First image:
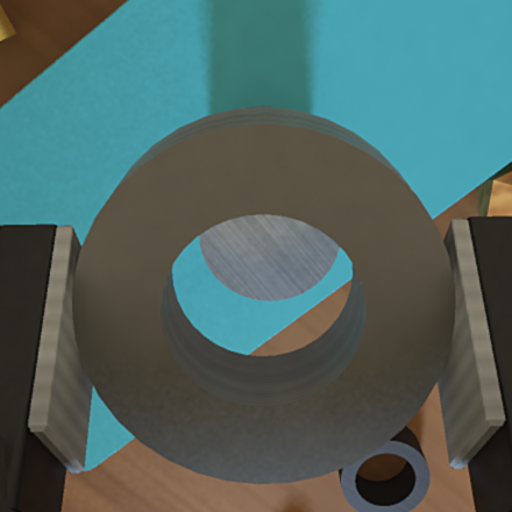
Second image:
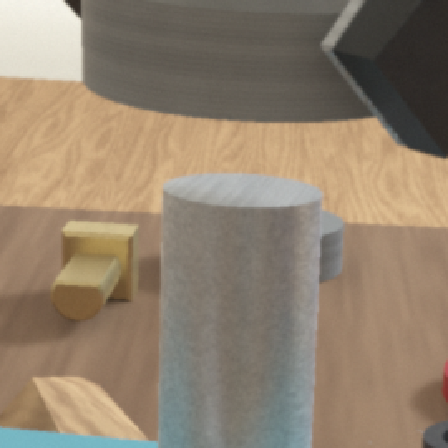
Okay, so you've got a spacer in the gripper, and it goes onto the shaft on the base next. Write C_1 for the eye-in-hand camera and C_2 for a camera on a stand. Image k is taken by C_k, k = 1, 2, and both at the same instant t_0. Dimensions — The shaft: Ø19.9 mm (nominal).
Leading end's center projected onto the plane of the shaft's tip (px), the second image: (251, 191)
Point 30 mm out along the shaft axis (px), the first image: (281, 334)
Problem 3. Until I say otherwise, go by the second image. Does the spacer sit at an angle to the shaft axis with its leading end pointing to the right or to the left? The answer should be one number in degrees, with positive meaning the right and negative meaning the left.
1
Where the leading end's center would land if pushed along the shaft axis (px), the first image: (259, 236)
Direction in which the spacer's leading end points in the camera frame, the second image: [-0.07, 0.94, 0.35]
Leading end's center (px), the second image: (255, 86)
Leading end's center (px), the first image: (262, 272)
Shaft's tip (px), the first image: (270, 235)
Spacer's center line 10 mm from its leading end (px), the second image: (257, 4)
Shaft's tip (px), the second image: (242, 189)
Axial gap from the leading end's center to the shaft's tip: 13 mm
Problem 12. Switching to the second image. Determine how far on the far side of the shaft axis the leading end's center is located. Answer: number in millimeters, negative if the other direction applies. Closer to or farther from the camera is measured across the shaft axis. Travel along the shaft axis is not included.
-1
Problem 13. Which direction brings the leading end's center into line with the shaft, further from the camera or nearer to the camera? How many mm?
1 mm further
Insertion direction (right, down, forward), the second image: [-0.08, 0.95, 0.31]
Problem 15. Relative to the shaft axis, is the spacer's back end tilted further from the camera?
No
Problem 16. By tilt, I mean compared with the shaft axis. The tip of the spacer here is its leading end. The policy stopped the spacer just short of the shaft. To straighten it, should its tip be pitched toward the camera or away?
Its tip should be pitched toward the camera.
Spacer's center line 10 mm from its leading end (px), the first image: (262, 304)
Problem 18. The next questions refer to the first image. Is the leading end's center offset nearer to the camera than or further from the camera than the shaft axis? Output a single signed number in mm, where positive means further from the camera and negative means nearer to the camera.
0
